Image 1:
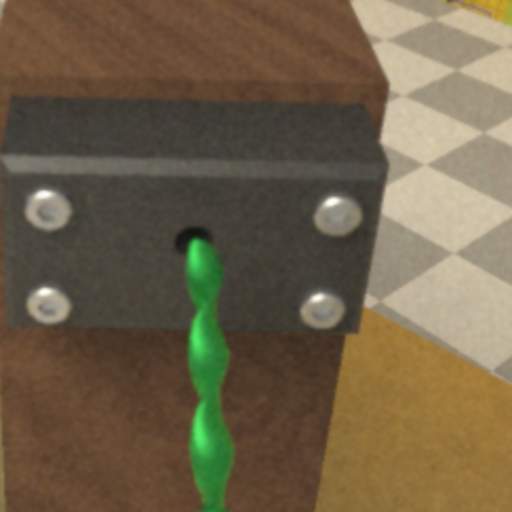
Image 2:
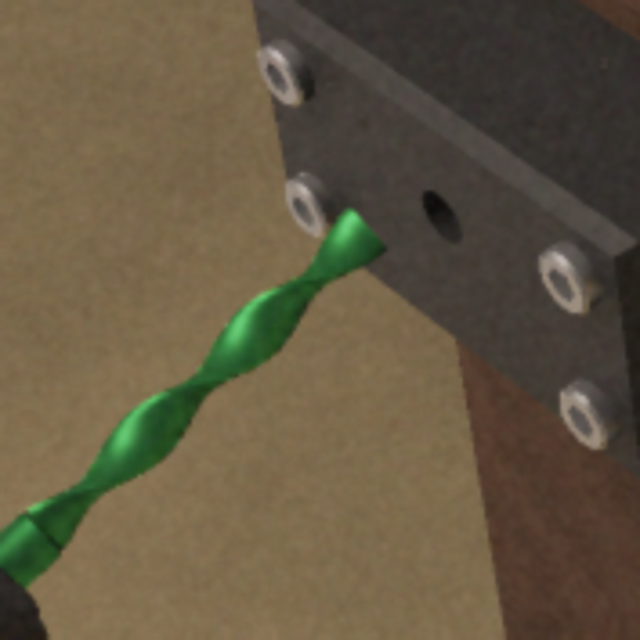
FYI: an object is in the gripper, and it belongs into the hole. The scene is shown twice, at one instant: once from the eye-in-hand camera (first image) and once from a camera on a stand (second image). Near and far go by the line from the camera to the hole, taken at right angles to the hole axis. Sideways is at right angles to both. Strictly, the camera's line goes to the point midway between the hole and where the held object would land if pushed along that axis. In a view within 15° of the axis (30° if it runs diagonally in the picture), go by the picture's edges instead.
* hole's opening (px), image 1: [193, 242]
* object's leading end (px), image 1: [204, 249]
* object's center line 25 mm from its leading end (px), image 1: [212, 471]
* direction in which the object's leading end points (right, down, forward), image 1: [0.02, -0.72, 0.69]
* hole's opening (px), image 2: [441, 217]
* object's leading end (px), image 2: [367, 229]
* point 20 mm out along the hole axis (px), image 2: [214, 368]
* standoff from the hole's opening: 6.5 mm
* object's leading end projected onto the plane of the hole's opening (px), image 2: [440, 181]
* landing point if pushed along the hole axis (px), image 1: [200, 214]
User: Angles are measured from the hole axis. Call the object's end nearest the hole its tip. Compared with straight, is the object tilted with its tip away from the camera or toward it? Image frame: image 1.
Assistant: It's tilted with its tip toward the camera.
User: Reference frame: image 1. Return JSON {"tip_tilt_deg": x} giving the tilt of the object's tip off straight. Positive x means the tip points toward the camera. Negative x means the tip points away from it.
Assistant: {"tip_tilt_deg": 15.6}
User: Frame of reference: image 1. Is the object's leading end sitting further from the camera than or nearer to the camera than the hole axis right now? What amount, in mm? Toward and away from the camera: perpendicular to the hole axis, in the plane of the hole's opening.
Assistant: nearer, 3.6 mm
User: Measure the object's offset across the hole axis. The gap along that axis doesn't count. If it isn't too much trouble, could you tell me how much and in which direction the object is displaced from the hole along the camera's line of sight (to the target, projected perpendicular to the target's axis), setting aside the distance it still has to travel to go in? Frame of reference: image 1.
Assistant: 3.6 mm toward the camera
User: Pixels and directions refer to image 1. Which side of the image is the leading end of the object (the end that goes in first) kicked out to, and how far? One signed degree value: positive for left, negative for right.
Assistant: -3.7°
